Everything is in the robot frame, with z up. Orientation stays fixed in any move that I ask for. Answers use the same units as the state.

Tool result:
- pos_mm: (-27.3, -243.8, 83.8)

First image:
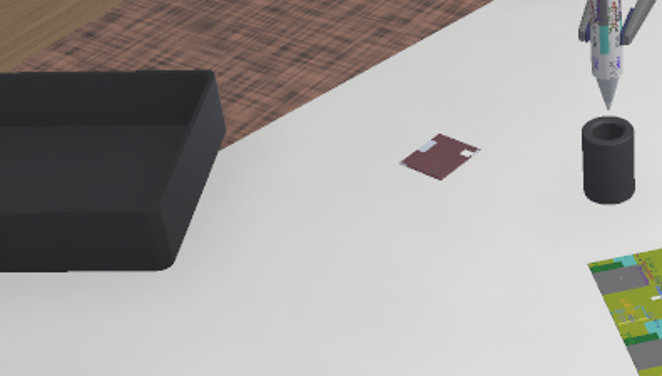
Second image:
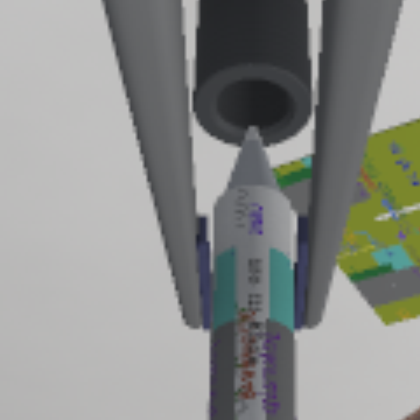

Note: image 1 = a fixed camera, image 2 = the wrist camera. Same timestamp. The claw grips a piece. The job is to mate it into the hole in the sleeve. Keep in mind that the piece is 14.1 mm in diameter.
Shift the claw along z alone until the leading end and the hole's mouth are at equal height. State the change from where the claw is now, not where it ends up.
(0.0, 0.0, -8.9)
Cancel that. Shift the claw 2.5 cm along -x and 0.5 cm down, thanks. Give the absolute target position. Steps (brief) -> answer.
Now at (-27.3, -243.8, 83.8)
Move by (-25.0, 0.0, -5.0)
x: -27.3 - 25.0 = -52.3
y: -243.8 + 0.0 = -243.8
z: 83.8 - 5.0 = 78.8
=> (-52.3, -243.8, 78.8)
